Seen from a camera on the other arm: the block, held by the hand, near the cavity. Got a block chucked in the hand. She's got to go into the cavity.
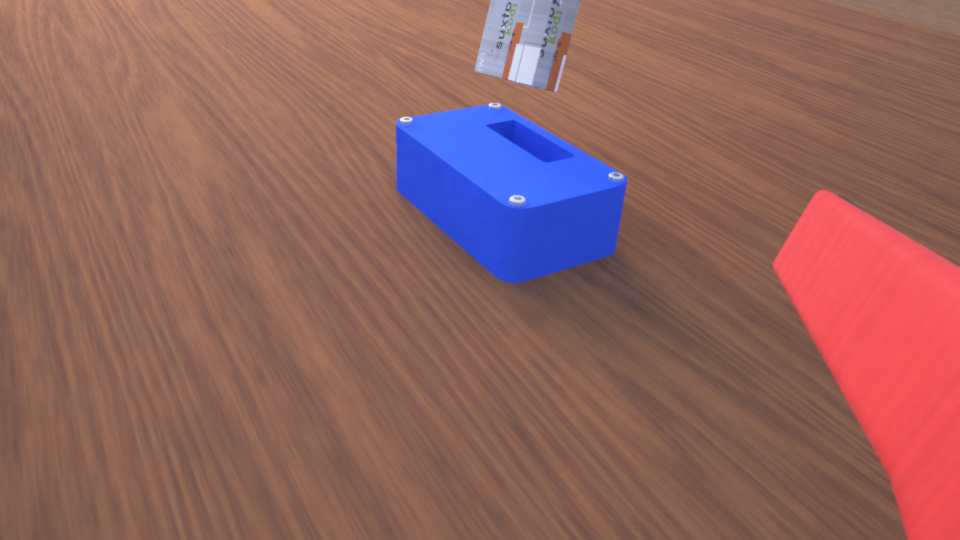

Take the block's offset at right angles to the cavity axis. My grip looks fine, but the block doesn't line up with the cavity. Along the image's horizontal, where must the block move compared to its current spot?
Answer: To the right of it.

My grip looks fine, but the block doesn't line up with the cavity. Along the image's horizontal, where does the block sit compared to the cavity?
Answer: To the left of it.

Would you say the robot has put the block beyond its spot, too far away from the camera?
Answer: Yes

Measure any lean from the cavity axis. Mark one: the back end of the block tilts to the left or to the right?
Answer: right

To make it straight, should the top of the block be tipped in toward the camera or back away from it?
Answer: It should be tipped 17 degrees in toward the camera.
